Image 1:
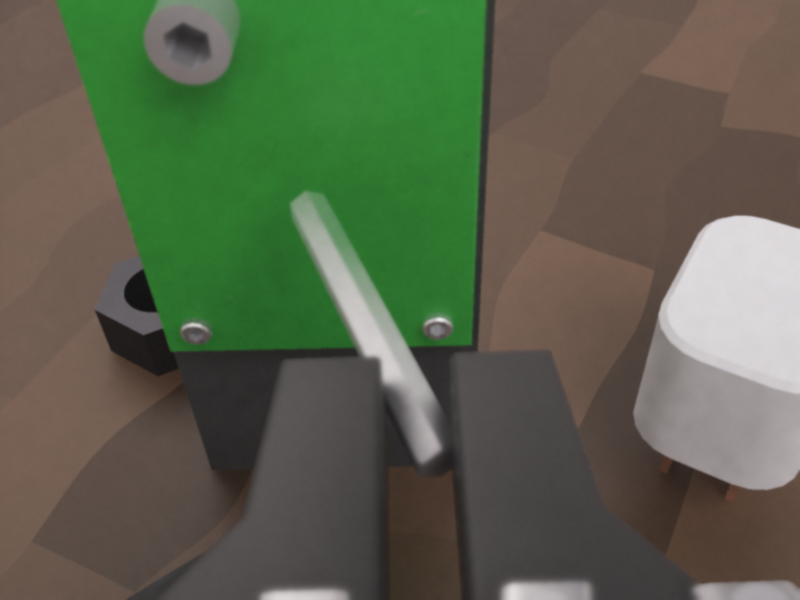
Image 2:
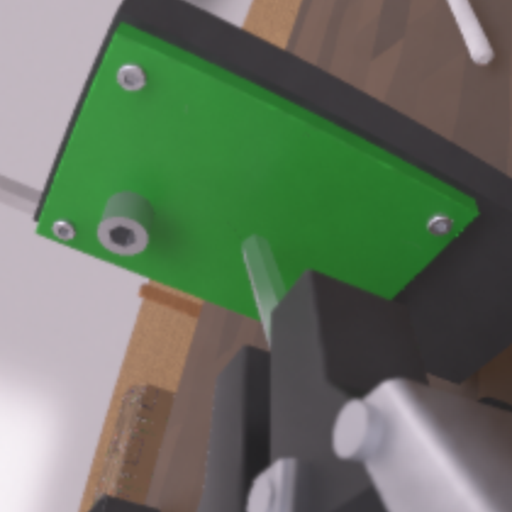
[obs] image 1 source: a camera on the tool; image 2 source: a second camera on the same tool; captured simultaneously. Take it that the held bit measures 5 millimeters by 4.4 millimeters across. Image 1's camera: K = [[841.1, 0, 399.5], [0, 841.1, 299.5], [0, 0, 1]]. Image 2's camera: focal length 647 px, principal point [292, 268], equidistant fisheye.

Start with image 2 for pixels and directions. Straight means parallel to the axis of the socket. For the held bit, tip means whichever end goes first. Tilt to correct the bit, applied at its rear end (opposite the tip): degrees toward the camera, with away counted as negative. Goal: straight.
-21°
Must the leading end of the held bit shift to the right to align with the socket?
No
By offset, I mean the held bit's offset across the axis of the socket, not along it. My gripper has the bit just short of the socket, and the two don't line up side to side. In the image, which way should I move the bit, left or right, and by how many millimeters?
Left, 24 mm
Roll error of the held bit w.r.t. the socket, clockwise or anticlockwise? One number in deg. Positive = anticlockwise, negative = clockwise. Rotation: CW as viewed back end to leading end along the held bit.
+1
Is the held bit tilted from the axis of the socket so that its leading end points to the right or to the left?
Left
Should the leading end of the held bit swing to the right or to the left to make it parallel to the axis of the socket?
Right
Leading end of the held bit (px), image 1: [307, 205]
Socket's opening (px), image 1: [187, 46]
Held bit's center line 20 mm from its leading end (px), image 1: [361, 309]
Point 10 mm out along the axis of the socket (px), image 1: [169, 94]
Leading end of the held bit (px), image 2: [254, 246]
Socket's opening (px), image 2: [122, 236]
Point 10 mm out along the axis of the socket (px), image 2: [111, 276]
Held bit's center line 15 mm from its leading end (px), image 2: [267, 286]
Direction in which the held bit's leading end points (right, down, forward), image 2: [-0.19, -0.45, 0.88]
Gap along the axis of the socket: 1 mm
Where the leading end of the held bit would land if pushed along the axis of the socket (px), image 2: [255, 243]
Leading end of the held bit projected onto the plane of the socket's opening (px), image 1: [307, 201]
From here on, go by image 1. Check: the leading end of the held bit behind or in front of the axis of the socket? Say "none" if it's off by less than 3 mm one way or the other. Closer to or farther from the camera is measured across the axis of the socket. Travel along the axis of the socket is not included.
Behind
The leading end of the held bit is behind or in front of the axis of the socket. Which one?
Behind
